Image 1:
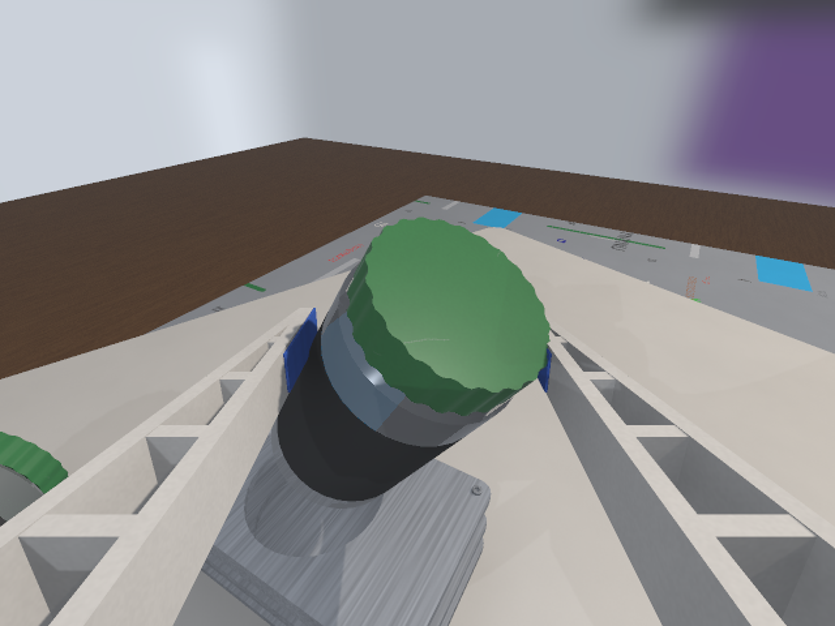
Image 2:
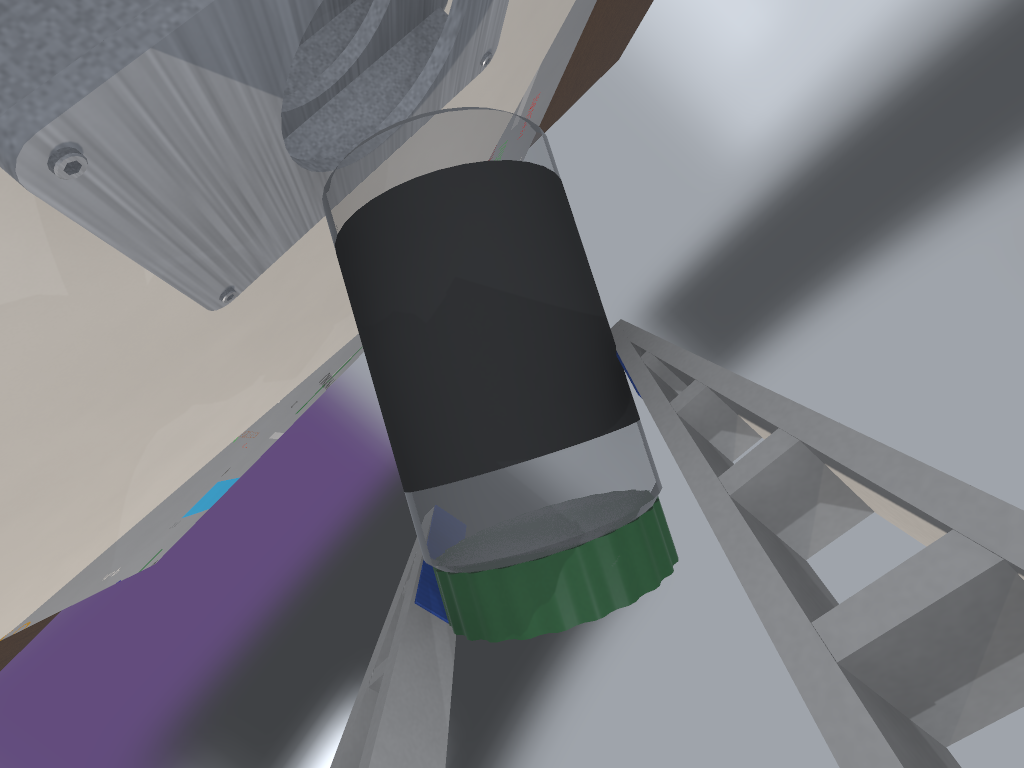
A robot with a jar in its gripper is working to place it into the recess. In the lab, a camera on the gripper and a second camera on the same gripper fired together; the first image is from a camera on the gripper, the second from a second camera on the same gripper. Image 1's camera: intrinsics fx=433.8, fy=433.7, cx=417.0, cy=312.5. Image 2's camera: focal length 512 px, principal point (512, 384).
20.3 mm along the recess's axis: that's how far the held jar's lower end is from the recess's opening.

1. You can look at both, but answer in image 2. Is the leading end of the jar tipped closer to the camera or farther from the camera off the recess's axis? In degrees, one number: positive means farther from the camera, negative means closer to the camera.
18
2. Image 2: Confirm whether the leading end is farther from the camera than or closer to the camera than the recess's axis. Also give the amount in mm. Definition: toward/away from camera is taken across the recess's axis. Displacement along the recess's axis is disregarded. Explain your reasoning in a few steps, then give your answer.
Image 2: leading end at (438, 179), recess at (383, 64)
Image 1: leading end at (340, 437), recess at (316, 488)
Let g be the gap along the axis, d the offset away from image 2's camera, and s the offset downward in image 2
s ≈ 9.5 mm
In image 2 it looks 21.7 mm out along the axis: 0.9 g + 0.43 d - 0.02 s = 21.7
In image 1 it looks 15.3 mm out along the axis: 0.61 g + 0.72 d - 0.32 s = 15.3
Solving: g = 20.4 mm, d = 8.2 mm
=> 8.2 mm farther
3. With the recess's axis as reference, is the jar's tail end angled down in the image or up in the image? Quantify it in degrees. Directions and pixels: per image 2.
27° down
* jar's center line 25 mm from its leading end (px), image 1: (363, 411)
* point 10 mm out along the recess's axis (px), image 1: (313, 471)
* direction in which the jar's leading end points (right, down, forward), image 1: [-0.44, 0.56, 0.70]
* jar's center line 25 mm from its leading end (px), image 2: (470, 283)
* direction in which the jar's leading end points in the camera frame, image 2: [-0.29, -0.95, 0.08]
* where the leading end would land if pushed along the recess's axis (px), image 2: (369, 114)
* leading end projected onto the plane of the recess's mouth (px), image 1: (344, 472)
